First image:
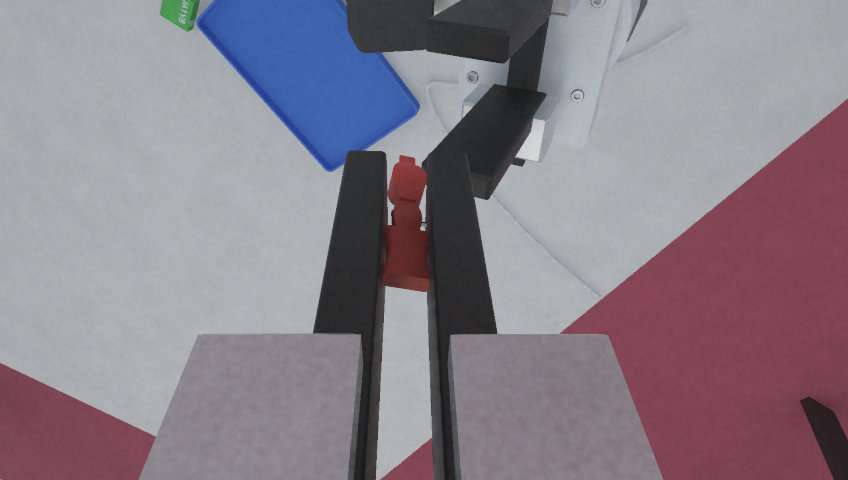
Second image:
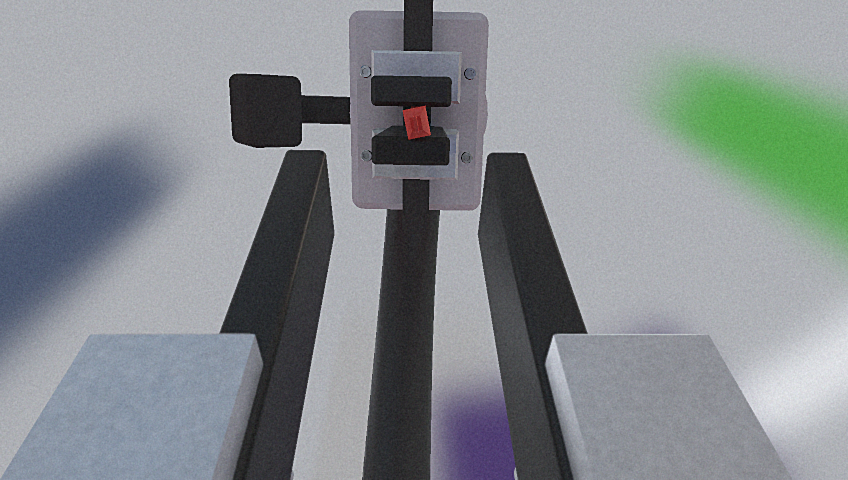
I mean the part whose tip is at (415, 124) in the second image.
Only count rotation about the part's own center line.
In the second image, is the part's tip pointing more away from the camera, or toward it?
toward
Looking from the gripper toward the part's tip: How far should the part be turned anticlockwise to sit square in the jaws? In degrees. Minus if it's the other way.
12
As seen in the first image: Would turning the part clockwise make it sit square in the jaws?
no
